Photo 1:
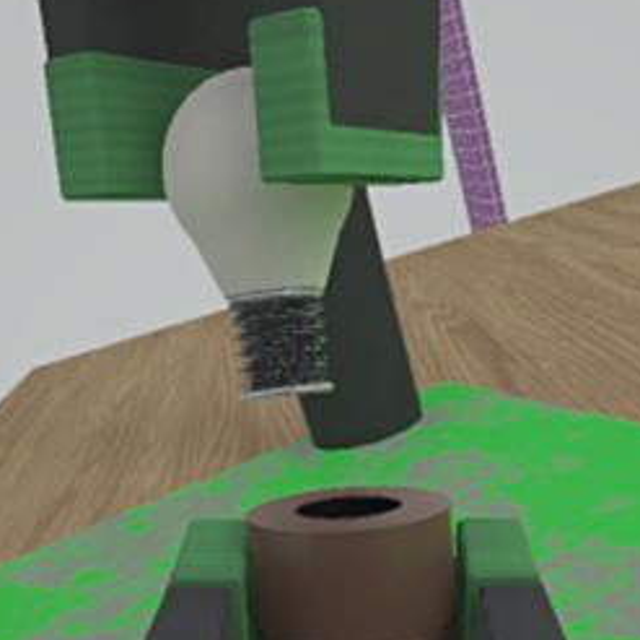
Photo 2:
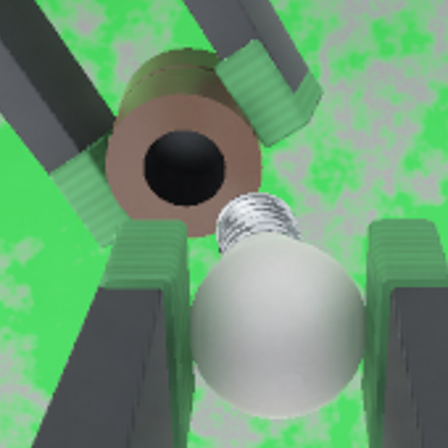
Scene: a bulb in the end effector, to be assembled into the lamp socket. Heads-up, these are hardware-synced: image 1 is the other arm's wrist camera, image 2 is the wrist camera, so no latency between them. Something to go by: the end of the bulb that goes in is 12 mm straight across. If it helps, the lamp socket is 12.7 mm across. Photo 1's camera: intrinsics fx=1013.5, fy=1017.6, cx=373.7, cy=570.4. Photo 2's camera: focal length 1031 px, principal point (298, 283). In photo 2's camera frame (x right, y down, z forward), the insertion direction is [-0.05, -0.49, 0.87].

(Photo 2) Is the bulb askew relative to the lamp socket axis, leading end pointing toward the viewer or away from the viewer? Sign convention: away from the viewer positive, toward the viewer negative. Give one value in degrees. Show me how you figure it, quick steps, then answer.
Leading end at (255, 226)
30 mm back along its center line: (282, 348)
If it were straight, that would be at (258, 336)
The difference has a component of 11.7 px away from the viewer
At about 6.96 px/mm, that's 11.7 / 6.96 = 1.7 mm
Its rear end leans asin(1.7 / 30) = 3° that way, so its leading end points toward the viewer
=> -3
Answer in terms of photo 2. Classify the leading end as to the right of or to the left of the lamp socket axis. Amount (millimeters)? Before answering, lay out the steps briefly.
Leading end at (255, 226), lamp socket at (184, 169)
Gap along the axis ≈ 12.3 mm
Pushed straight in, it lands at (254, 190)
Its miss has a component of 70.9 px to the right
Scale that way ≈ 6.48 px/mm
Offset = 70.9 / 6.48 = 10.9 mm
=> right, 10.9 mm
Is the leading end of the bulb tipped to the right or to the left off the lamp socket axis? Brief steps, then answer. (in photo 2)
Leading end at (255, 226)
30 mm back along its center line: (282, 348)
If it were straight, that would be at (258, 336)
The difference has a component of 24.5 px to the right
At about 8.25 px/mm, that's 24.5 / 8.25 = 3.0 mm
Its rear end leans asin(3.0 / 30) = 6° that way, so its leading end points to the left
=> left
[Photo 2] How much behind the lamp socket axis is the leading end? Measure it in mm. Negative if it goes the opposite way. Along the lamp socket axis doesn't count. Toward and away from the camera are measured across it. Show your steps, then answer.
Photo 2: leading end at (255, 226), lamp socket at (184, 169)
Photo 1: leading end at (286, 395), lamp socket at (348, 506)
Let g be the gap along the axis, d the offset away from photo 2's camera, and s the offset to the right in photo 2
s ≈ 11.0 mm
In photo 2 it looks 6.9 mm out along the axis: 0.4 g + 0.91 d - 0.08 s = 6.9
In photo 1 it looks 14.0 mm out along the axis: 0.98 g + 0.16 d + 0.13 s = 14.0
Solving: g = 12.3 mm, d = 3.1 mm
=> 3.1
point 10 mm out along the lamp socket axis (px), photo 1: (342, 420)
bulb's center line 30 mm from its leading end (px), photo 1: (254, 135)
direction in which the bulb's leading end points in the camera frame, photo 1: [0.11, 0.98, 0.17]
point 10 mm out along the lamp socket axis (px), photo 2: (181, 196)
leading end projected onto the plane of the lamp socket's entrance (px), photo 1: (295, 494)
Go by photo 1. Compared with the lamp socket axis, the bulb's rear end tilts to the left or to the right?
left
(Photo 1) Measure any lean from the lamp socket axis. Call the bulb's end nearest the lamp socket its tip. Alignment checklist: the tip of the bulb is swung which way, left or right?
right
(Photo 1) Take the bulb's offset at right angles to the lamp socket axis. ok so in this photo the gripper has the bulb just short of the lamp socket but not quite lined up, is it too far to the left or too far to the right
too far to the left
